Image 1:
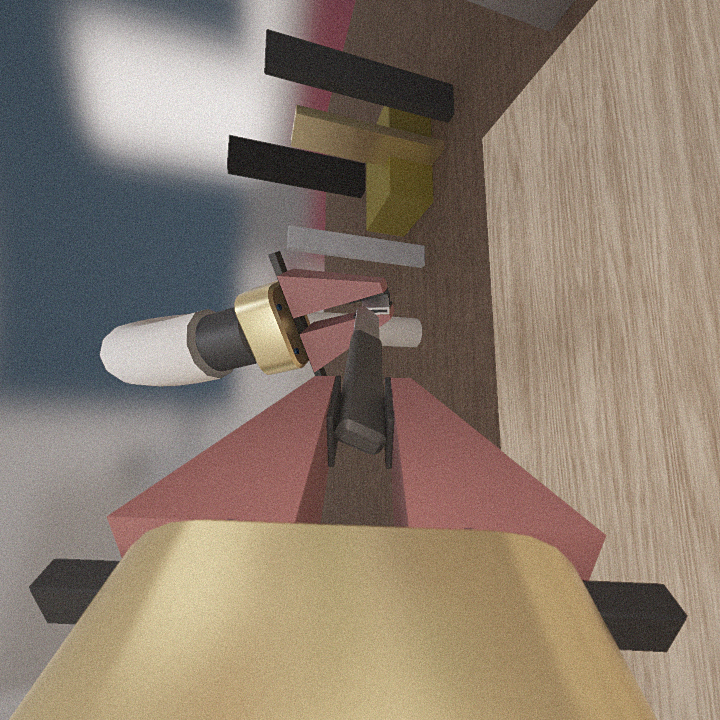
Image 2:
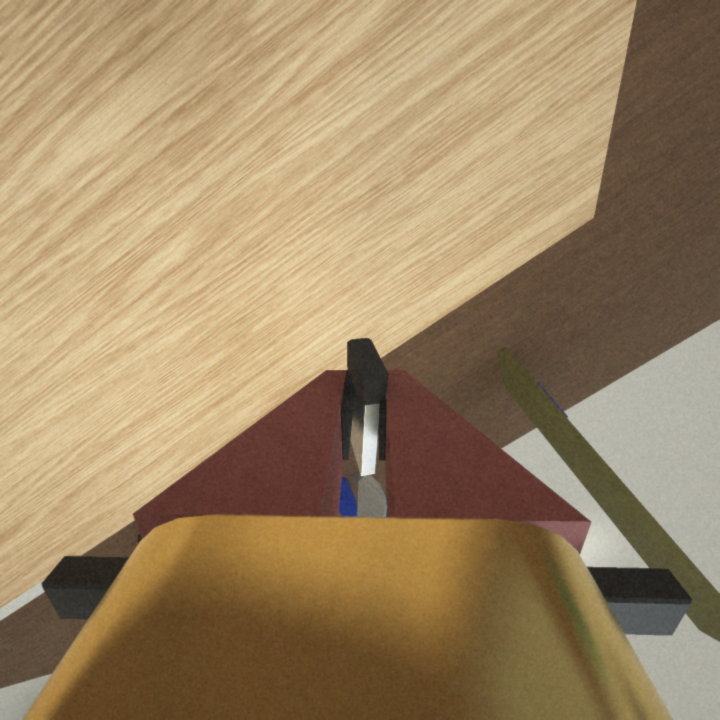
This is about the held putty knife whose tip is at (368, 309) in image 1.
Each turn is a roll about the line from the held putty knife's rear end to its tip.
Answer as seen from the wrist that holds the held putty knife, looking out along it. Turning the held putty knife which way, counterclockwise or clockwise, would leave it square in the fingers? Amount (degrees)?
counterclockwise, 26 degrees

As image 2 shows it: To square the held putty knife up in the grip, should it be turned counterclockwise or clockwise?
clockwise

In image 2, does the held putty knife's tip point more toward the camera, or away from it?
toward
